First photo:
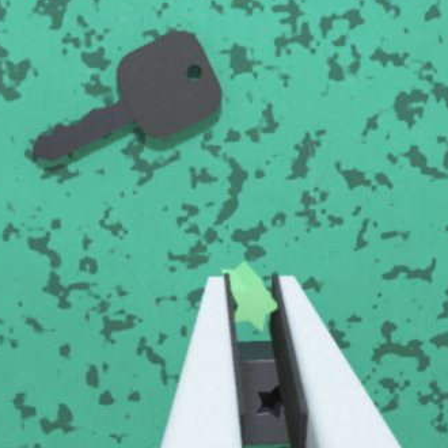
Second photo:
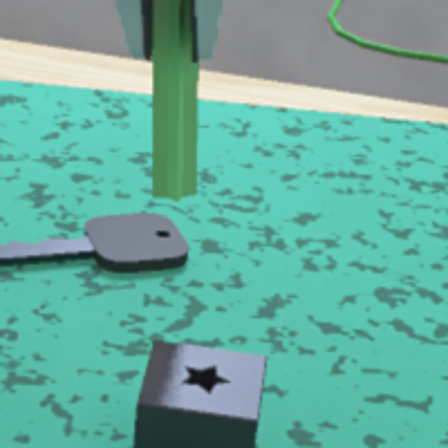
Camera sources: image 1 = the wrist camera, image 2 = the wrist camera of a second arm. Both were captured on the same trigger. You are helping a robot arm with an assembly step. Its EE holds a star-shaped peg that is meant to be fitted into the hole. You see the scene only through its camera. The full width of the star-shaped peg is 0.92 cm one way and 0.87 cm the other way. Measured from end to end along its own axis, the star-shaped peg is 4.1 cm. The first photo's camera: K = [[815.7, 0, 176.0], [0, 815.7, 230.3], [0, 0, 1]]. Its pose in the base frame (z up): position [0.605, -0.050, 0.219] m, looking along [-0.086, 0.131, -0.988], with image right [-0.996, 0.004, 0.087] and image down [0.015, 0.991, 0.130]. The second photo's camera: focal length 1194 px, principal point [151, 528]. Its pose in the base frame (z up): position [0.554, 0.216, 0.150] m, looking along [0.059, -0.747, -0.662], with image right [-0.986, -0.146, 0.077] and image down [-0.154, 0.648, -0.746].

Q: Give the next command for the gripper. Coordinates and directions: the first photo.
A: Tilt the star-shaped peg's back end 5 degrees right and 5 degrees down in the image, pivoting on its tip. Move the star-shaped peg 12.8 mm right and 36.0 mm down in the image. Then slide it straight in.
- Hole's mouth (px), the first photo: [273, 402]
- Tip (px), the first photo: [237, 281]
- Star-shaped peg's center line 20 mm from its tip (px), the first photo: [244, 291]
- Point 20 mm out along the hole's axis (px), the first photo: [290, 431]
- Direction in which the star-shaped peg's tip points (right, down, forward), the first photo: [0.01, -0.05, 1.00]
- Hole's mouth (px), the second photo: [204, 378]
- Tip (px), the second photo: [173, 194]
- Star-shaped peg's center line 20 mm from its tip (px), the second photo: [174, 95]
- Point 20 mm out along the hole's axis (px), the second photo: [215, 287]
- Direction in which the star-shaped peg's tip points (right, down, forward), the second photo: [0.00, 0.81, 0.59]
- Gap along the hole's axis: 19.6 mm
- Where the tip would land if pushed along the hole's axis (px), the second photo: [165, 277]
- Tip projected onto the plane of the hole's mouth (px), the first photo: [225, 266]

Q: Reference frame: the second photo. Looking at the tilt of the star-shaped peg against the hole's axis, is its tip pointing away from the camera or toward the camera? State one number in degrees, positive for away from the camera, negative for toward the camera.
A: -5
